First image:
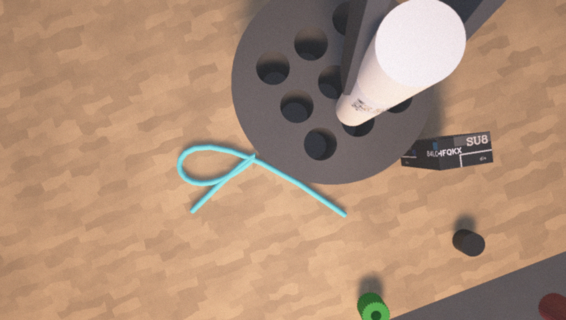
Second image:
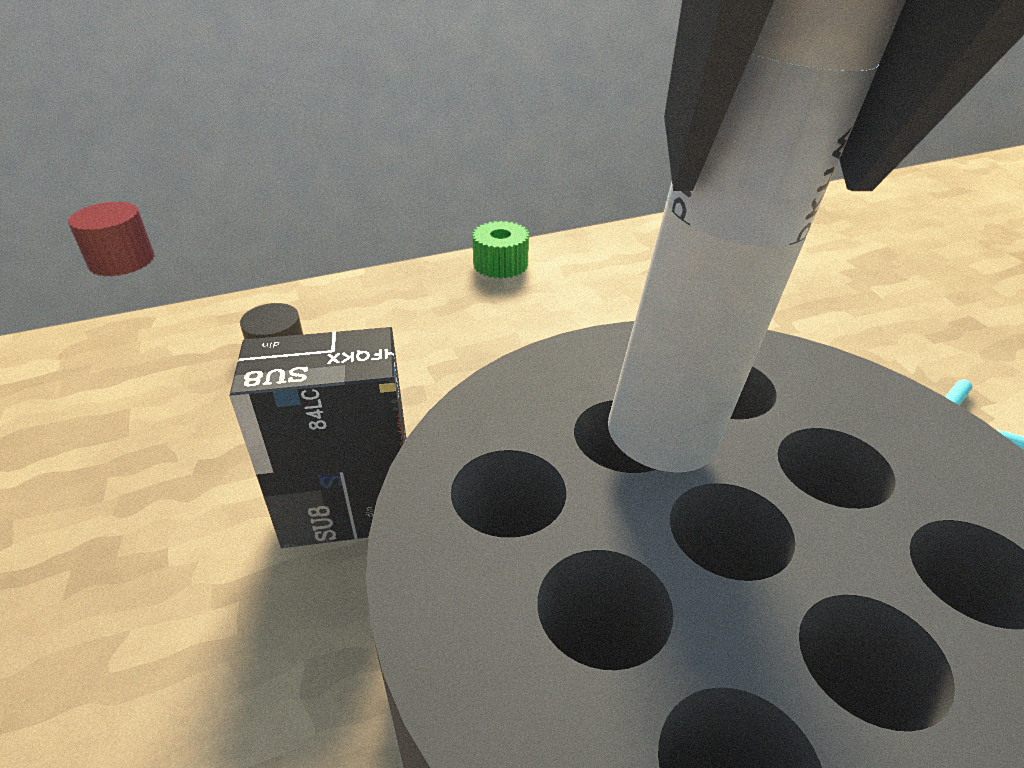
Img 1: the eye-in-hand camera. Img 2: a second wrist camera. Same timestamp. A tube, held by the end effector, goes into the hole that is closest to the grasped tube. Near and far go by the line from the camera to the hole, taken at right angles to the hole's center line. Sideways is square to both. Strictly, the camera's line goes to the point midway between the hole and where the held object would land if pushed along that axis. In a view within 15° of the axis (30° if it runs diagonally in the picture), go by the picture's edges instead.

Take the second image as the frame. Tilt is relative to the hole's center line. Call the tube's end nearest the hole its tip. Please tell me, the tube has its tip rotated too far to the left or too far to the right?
Too far to the left.
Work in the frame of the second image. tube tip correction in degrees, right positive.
5.7
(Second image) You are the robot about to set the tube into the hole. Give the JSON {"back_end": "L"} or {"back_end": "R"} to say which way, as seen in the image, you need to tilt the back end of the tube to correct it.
{"back_end": "L"}
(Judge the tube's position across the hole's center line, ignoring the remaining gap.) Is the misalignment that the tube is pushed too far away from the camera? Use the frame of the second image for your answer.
No
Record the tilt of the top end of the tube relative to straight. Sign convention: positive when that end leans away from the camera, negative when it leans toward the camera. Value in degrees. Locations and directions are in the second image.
1.8°
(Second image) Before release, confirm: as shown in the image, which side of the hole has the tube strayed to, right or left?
Right
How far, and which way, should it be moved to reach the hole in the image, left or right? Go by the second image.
8.8 mm left
